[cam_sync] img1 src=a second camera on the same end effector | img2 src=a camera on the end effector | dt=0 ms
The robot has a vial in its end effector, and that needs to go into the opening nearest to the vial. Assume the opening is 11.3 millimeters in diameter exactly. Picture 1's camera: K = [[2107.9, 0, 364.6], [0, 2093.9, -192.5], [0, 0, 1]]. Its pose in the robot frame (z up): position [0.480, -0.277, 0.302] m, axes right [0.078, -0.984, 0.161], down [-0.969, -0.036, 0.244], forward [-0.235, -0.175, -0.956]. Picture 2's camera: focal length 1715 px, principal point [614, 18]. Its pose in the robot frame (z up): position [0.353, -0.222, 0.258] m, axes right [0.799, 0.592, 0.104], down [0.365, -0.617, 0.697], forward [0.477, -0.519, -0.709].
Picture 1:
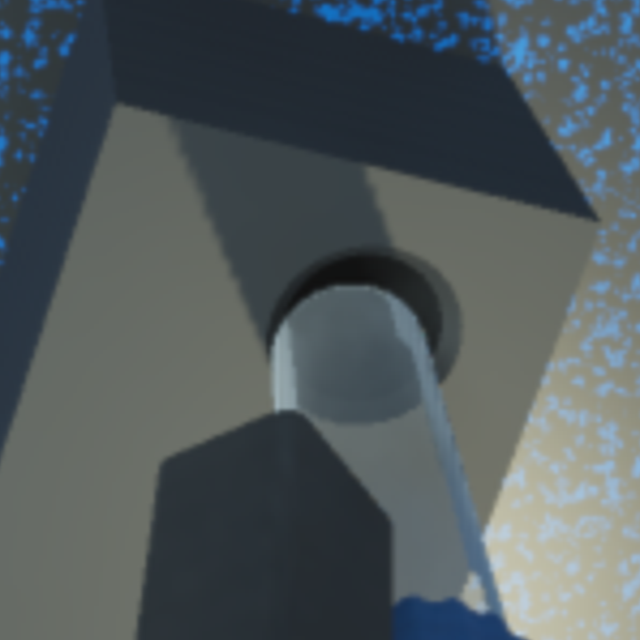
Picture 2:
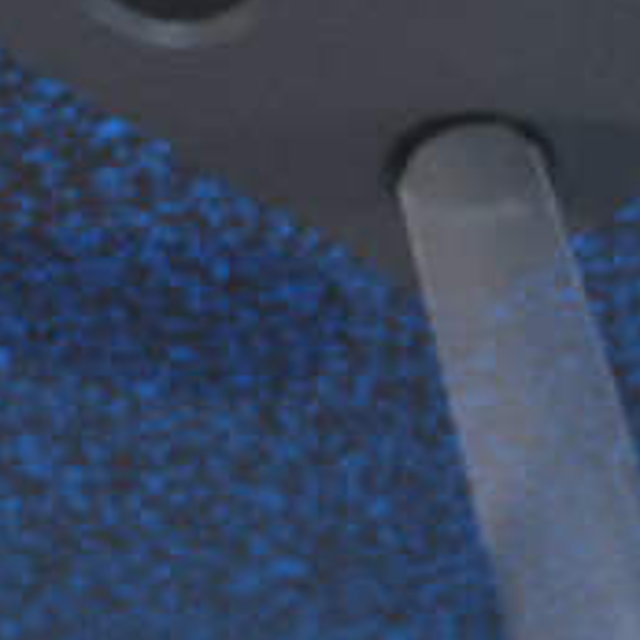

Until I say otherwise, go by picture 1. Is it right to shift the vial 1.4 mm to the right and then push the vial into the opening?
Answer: No. Tilt the vial's rear end 3° to the right and 9° further from the camera, pivoting on its tip. Then make that move, and push it straight in.
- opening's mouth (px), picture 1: [365, 336]
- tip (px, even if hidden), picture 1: [349, 355]
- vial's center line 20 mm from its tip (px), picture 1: [372, 480]
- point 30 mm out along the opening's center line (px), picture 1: [452, 599]
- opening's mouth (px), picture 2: [470, 172]
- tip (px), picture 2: [469, 168]
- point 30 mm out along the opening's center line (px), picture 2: [491, 528]
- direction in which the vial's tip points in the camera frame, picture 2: [-0.27, -0.68, 0.69]
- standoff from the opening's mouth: 0.9 mm
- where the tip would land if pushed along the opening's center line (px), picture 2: [468, 159]
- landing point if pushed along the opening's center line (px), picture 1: [347, 349]
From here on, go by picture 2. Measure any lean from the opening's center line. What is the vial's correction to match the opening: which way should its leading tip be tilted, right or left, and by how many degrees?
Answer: Right, 9 degrees
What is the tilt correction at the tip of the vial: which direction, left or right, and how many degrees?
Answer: Right, 9°
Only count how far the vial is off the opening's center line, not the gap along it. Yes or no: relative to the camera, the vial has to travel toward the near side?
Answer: No
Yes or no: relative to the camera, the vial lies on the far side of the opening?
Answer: No
